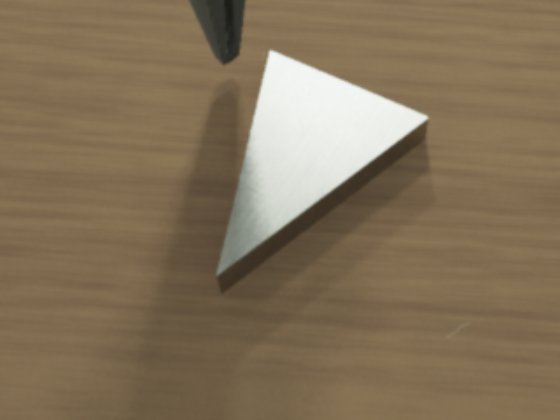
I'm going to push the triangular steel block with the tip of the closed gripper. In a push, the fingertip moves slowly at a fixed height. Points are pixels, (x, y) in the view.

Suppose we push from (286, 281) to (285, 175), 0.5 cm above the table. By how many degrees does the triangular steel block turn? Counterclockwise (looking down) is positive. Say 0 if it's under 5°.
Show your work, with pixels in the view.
In the view, it goes mostly up.
The center of mass is at (308, 152).
The push's line passes left of the center of mass.
Pushing up, left of the center of mass, turns it clockwise.
Answer: -21
